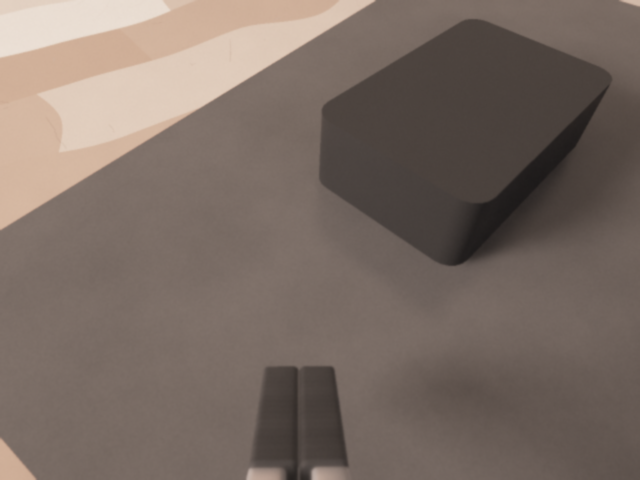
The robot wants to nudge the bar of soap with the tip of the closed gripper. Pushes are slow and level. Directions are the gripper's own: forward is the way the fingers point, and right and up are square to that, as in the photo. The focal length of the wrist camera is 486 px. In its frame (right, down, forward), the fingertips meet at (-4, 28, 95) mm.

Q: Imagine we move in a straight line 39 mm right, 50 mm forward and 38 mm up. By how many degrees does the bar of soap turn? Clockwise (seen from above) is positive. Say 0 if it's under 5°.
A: 0

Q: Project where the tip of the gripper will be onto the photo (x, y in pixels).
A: (436, 169)

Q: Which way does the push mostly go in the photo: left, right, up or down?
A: up

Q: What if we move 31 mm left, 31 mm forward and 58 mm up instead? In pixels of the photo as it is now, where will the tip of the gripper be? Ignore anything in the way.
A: (163, 83)

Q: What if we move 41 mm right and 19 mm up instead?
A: (516, 290)
